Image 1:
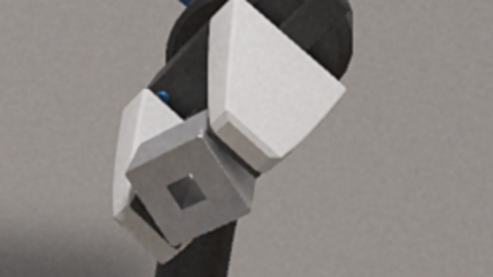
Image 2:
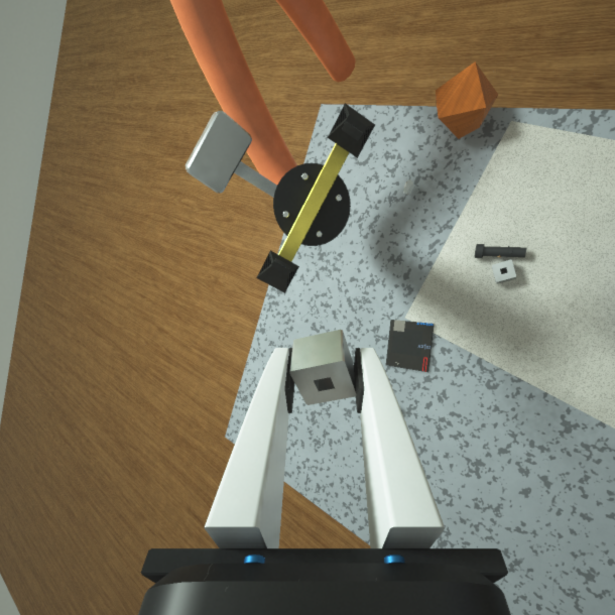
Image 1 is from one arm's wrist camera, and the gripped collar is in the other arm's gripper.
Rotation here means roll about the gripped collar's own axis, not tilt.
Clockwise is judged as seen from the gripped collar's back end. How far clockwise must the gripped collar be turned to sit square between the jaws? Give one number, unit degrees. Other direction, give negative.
16
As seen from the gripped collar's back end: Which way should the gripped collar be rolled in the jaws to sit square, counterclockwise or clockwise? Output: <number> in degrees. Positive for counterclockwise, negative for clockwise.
-16
